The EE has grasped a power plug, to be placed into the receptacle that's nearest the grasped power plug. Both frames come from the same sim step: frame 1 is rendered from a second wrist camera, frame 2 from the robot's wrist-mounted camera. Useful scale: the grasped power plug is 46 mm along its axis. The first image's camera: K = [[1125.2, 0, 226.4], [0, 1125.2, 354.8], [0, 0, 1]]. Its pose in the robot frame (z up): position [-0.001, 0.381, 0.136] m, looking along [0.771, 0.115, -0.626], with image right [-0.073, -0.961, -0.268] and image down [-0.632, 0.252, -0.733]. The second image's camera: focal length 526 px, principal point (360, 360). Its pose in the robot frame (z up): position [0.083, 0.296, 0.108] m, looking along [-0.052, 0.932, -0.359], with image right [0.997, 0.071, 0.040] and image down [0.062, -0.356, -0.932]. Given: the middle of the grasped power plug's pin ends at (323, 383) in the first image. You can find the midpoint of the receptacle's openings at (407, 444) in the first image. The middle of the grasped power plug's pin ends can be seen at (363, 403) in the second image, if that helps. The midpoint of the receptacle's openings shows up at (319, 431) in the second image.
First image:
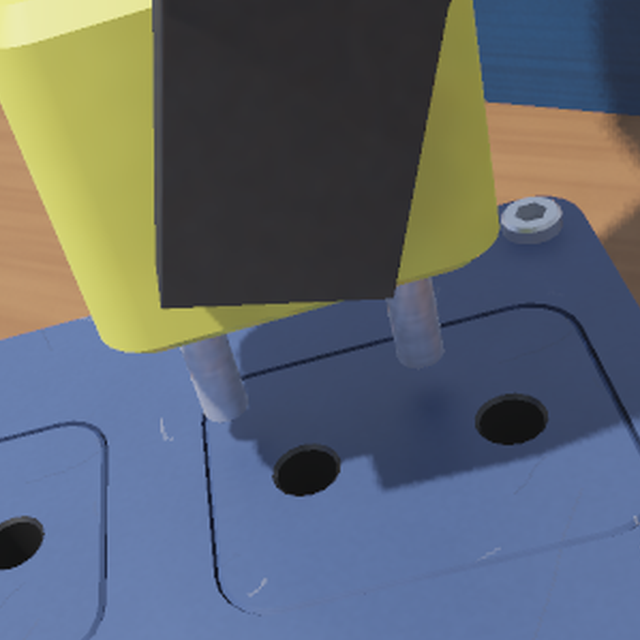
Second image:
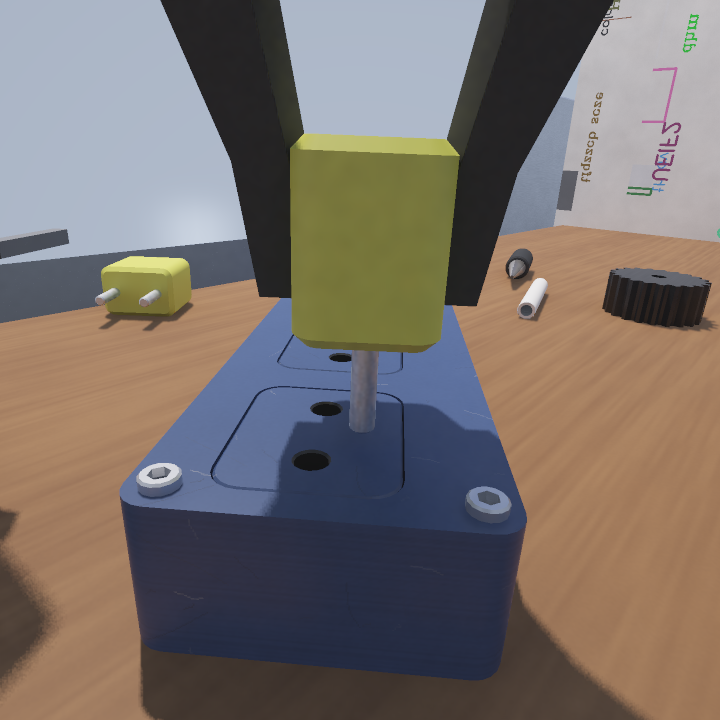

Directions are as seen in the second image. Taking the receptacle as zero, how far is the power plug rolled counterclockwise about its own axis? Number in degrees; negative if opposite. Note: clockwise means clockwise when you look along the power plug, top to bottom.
+3
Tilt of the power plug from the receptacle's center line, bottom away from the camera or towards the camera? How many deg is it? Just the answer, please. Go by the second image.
Away, 1 deg
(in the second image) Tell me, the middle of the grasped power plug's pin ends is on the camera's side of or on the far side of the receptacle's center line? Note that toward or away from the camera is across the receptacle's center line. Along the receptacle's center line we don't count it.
Far side
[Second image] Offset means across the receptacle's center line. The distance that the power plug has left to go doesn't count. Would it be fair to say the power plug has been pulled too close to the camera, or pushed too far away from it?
pushed
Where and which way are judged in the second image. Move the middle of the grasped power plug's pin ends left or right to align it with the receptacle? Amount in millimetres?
Left, 8 mm
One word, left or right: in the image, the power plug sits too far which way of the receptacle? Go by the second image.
right
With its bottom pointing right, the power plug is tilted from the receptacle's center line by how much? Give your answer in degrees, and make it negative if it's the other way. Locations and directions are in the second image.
0
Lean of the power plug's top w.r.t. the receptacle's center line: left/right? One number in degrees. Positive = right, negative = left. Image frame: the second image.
0
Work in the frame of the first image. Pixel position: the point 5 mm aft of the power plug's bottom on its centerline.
(313, 343)
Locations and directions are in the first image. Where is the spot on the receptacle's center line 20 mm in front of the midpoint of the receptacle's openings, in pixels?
(365, 273)
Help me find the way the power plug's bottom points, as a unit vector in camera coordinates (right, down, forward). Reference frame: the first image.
[0.25, 0.74, 0.63]
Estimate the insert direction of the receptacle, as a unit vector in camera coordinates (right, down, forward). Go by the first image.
[0.27, 0.73, 0.63]
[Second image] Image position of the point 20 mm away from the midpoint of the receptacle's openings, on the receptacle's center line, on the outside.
(321, 326)
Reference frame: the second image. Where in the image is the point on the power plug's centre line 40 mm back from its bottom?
(373, 180)
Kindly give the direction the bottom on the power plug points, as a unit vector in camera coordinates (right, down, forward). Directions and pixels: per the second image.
[-0.04, 0.93, 0.38]
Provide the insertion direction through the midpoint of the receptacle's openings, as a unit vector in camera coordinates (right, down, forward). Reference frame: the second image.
[-0.04, 0.93, 0.36]
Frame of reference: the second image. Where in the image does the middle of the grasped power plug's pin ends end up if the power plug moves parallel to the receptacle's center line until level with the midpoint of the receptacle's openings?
(362, 419)
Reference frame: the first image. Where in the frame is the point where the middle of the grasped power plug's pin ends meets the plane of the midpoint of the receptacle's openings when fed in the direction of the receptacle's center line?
(330, 407)
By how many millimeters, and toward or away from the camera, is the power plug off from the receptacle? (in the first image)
7 mm away from the camera.
